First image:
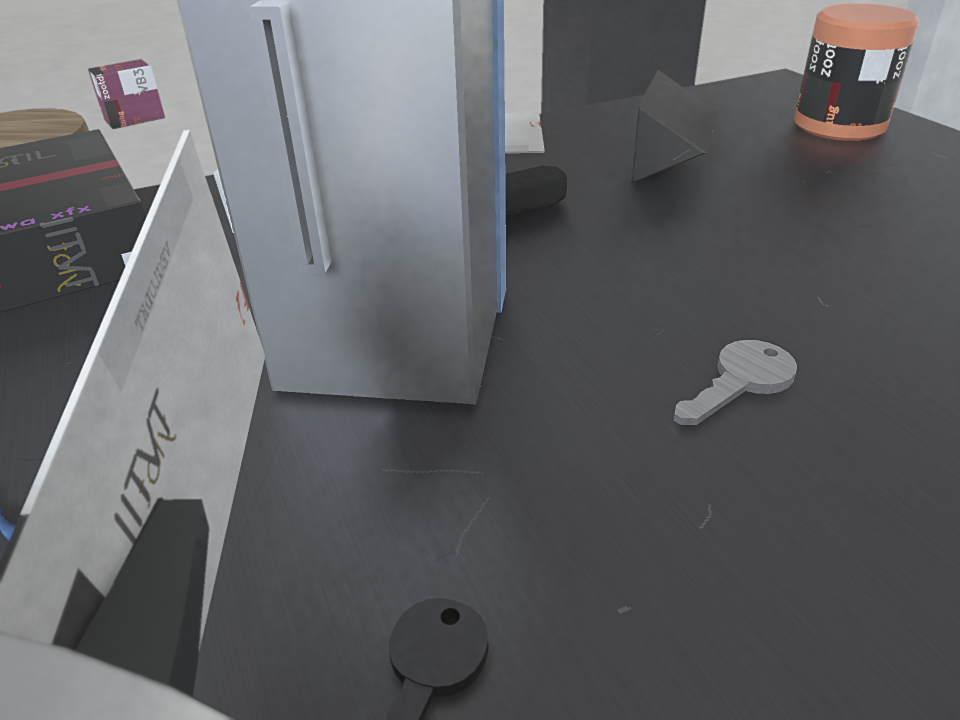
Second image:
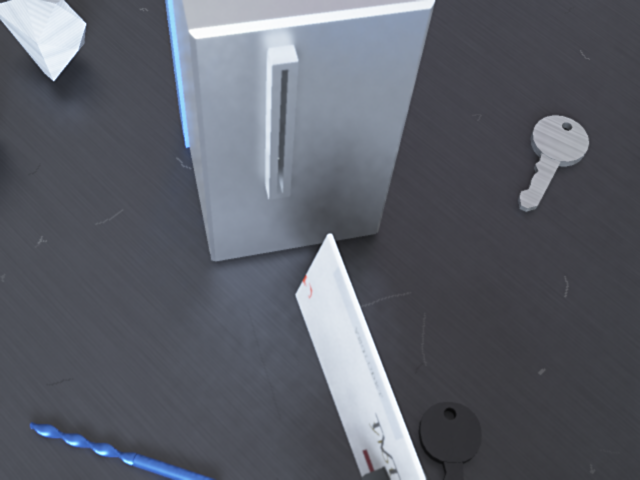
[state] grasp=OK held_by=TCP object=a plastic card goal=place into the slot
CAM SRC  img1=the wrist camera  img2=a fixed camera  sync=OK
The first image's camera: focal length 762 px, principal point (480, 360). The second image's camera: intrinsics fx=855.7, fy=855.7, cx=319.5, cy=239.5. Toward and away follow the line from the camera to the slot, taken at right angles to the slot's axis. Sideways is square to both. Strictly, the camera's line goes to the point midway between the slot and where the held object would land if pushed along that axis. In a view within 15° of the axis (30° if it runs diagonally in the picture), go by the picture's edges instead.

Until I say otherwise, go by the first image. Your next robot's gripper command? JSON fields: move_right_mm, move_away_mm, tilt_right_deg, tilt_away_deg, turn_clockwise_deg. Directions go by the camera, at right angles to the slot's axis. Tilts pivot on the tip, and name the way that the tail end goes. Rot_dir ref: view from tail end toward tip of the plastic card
{"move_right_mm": -4.0, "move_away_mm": -4.0, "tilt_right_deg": -15, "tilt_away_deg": -3, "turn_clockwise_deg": -2}
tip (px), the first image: (230, 258)
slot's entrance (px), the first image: (290, 154)
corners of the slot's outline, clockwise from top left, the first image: (263, 23), (271, 23), (313, 262), (307, 261)
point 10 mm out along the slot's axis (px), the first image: (274, 172)
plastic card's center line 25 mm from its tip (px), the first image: (200, 361)
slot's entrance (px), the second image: (282, 138)
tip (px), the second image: (311, 267)
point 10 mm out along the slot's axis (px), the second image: (289, 169)
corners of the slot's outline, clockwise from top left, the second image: (281, 72), (288, 71), (282, 192), (276, 192)
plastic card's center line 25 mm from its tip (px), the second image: (346, 361)
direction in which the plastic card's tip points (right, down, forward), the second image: [-0.34, -0.91, 0.24]
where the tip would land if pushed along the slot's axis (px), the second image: (281, 150)
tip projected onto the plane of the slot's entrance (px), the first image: (295, 178)
